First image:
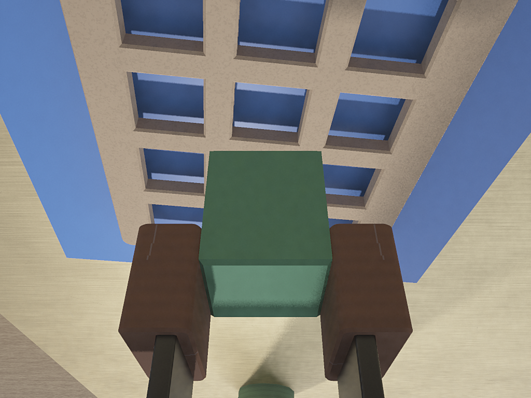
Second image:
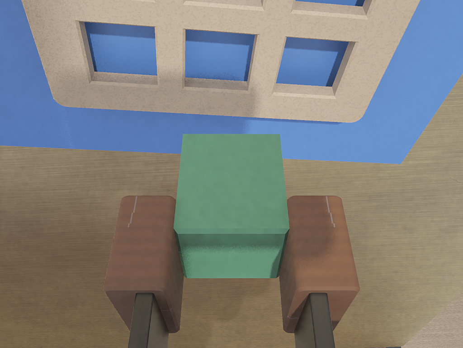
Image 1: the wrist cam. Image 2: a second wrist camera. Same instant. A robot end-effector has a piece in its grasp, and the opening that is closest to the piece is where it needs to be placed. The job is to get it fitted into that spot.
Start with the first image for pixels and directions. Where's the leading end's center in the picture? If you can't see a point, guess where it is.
[265, 183]
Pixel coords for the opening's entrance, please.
[281, 24]
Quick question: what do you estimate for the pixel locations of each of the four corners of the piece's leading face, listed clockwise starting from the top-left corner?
[214, 150], [316, 150], [309, 211], [221, 211]
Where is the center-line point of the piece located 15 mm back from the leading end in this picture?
[265, 242]
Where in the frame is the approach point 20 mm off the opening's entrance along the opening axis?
[280, 69]
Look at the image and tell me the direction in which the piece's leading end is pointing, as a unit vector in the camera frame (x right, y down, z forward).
[0.00, -0.79, 0.62]
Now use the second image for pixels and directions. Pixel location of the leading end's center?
[231, 162]
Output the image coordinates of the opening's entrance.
[218, 63]
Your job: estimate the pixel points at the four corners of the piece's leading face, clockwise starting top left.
[186, 133], [276, 133], [269, 186], [193, 186]
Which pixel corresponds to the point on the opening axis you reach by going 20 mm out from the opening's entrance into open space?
[219, 103]
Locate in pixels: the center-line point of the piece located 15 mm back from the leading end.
[231, 213]
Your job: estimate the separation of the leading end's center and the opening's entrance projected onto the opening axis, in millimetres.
50
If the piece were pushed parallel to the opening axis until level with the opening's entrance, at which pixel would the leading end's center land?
[227, 43]
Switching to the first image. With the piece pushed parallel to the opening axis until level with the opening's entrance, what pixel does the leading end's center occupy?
[269, 49]
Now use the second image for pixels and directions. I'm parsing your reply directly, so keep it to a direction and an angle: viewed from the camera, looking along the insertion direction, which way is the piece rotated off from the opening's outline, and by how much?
counterclockwise 6°
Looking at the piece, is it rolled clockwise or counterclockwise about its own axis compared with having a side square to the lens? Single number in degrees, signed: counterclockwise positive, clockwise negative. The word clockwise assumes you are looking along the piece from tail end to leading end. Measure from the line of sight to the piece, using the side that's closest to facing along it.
0
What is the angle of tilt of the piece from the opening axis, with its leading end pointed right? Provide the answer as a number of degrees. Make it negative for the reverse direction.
+1
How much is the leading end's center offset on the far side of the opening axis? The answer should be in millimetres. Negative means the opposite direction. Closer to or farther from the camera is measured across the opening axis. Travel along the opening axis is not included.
-8
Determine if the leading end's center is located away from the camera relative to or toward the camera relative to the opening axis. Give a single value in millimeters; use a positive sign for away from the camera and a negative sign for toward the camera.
-8
